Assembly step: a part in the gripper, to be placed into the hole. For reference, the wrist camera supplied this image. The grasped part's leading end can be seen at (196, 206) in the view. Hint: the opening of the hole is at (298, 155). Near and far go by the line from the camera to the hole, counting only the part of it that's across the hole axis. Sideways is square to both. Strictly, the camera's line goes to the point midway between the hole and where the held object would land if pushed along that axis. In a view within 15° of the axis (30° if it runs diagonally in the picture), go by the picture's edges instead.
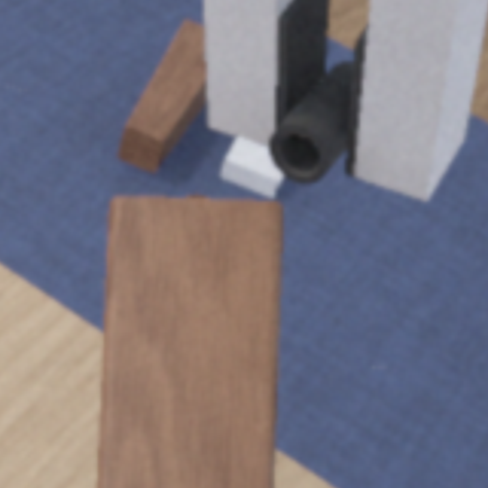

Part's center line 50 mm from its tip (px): (187, 433)
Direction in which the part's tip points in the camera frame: [0.07, -0.73, 0.69]
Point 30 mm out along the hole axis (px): (214, 253)
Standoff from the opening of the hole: 11 mm
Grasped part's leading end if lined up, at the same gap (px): (269, 189)
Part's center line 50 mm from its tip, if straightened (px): (32, 386)
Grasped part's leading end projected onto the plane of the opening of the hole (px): (226, 173)
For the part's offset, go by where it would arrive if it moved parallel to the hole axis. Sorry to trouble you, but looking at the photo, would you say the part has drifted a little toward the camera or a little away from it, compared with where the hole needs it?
away
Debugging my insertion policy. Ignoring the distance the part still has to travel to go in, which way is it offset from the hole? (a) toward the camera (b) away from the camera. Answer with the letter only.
b
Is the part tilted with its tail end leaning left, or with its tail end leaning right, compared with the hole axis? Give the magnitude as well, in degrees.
Right, 25.3°
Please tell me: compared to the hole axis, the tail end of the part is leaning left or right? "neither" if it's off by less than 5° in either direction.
Right
